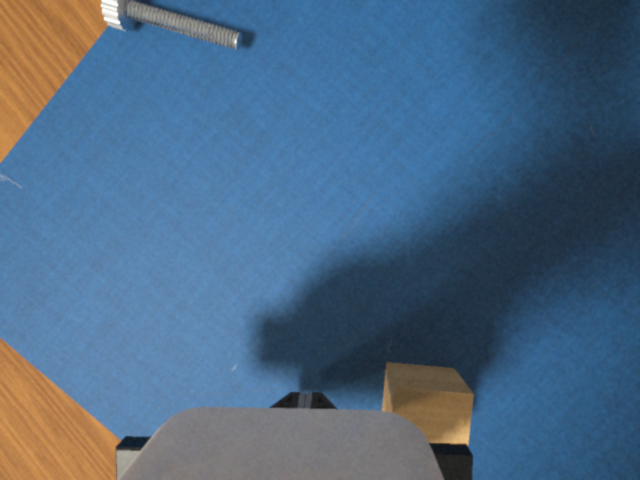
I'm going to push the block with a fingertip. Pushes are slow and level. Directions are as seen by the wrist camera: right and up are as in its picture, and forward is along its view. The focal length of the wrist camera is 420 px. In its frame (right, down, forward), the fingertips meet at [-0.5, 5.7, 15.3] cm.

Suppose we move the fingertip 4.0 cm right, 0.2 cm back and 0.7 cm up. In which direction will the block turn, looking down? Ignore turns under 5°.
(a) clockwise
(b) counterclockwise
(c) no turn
a

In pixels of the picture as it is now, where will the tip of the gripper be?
[417, 381]

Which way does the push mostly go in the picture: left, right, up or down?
right

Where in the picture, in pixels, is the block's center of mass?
[423, 407]
